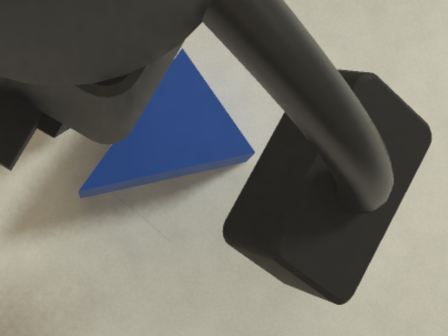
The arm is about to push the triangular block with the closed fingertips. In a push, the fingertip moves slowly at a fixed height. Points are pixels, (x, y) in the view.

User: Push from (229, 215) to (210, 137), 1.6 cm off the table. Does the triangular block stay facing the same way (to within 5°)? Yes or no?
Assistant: No
